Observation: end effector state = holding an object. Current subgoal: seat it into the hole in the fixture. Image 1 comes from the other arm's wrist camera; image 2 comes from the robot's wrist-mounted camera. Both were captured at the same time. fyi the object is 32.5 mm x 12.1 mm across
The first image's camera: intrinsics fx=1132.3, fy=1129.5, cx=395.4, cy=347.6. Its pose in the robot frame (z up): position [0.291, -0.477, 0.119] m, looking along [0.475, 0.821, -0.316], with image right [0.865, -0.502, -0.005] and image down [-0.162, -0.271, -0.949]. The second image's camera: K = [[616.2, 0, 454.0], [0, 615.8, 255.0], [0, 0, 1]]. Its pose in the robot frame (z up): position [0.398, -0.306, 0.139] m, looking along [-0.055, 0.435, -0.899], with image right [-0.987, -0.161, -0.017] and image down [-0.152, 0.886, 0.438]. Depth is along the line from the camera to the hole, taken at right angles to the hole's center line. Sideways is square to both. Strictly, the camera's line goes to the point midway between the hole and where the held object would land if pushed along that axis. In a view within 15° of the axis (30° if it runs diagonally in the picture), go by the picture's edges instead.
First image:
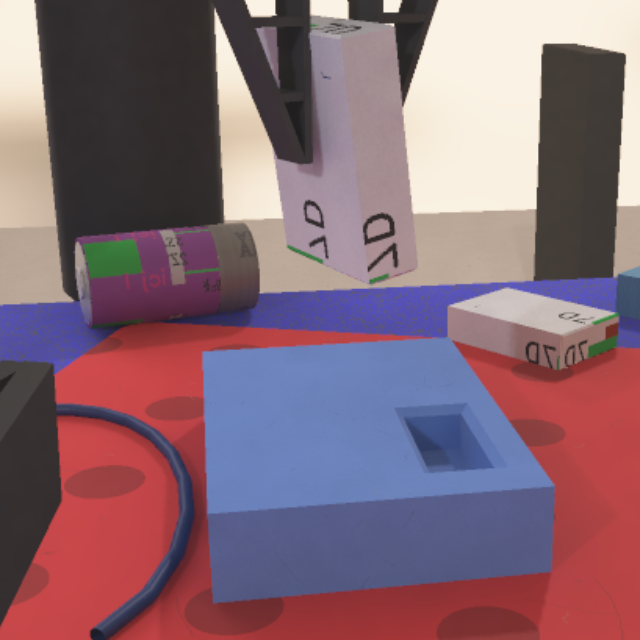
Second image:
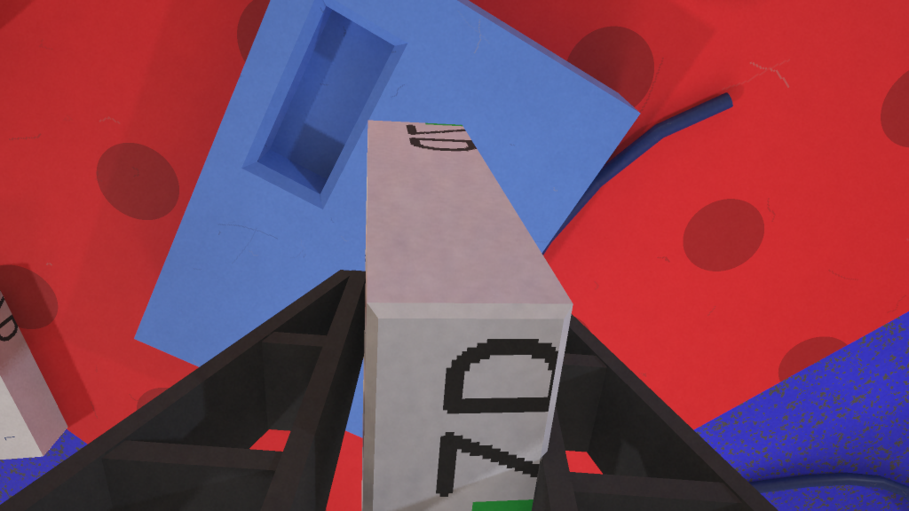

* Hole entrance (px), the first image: (447, 435)
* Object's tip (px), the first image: (350, 260)
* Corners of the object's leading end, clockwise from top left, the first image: (291, 250), (332, 237), (414, 270), (370, 285)
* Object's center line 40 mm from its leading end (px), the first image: (327, 71)
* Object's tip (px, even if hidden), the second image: (409, 237)
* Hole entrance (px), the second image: (320, 108)
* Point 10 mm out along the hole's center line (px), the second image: (309, 120)
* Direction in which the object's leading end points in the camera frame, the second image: [-0.13, -0.41, 0.90]
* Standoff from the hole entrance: 43.4 mm
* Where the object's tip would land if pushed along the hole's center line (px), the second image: (427, 149)
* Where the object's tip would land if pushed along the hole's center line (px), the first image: (353, 447)

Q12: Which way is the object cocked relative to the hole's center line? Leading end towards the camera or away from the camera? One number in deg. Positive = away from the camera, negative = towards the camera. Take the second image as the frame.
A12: 5

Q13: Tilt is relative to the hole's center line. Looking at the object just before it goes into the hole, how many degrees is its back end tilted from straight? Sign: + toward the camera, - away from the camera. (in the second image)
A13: +5°

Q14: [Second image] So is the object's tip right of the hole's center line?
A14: Yes

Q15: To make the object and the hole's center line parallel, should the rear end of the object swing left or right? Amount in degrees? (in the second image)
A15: Left, 6 degrees

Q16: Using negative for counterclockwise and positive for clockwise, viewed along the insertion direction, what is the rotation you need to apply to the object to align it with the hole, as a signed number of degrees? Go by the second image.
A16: +25°

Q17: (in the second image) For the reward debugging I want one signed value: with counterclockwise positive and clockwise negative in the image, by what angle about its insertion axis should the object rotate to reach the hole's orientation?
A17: -25°

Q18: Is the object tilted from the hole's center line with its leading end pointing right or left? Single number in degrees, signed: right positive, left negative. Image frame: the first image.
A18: 5
